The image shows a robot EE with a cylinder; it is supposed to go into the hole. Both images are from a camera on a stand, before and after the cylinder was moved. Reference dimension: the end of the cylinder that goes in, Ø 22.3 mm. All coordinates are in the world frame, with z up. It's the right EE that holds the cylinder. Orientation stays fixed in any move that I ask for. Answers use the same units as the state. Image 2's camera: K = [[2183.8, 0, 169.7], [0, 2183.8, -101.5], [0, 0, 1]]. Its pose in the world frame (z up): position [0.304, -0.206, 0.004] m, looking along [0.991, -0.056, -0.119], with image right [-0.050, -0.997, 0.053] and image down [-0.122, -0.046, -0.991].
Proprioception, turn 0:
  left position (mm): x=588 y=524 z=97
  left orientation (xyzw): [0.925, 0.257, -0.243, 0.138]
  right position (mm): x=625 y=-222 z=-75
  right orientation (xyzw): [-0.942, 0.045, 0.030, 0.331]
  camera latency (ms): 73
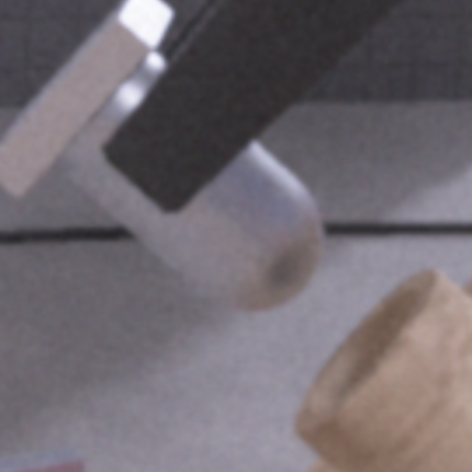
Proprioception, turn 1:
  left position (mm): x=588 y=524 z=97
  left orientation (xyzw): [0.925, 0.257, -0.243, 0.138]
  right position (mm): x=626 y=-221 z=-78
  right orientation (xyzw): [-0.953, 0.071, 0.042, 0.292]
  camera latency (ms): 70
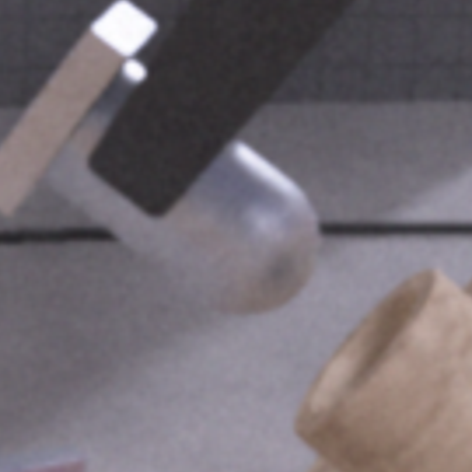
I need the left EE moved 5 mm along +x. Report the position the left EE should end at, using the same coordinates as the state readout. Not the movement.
x=593 y=524 z=97
